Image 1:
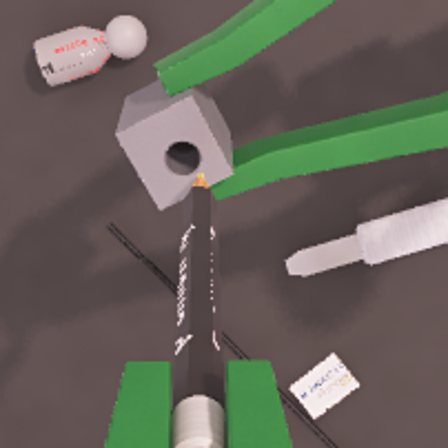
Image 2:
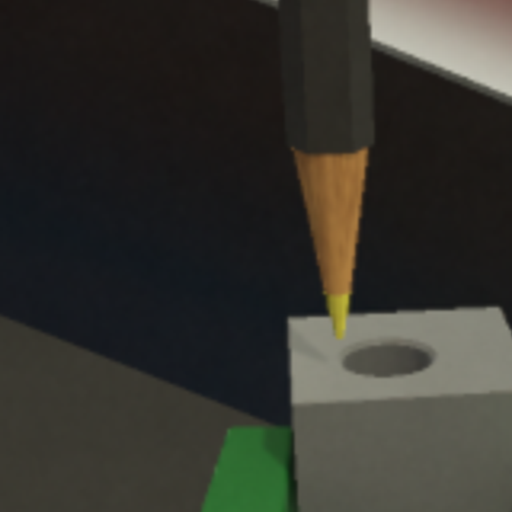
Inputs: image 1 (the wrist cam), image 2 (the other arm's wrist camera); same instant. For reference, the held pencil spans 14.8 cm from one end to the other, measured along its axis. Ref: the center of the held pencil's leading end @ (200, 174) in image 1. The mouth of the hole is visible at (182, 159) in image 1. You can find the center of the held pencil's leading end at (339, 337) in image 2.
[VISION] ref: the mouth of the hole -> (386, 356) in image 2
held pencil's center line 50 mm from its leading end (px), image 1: (200, 237)
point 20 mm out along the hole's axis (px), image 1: (181, 180)
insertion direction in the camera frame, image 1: [-0.05, -0.44, 0.90]
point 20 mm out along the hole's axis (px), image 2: (381, 193)
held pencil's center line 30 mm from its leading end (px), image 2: (327, 75)
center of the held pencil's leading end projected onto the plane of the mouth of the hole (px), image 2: (341, 370)
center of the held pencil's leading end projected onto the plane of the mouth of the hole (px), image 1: (200, 170)

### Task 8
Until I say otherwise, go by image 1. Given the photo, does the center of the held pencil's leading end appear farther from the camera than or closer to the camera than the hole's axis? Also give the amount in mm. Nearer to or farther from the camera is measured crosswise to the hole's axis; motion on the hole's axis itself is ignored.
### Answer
farther, 3.3 mm

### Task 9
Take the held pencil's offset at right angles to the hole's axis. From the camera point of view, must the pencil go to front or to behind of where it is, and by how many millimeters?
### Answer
To front, 3.3 mm

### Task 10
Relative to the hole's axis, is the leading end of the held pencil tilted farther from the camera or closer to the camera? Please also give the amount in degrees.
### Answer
0 degrees
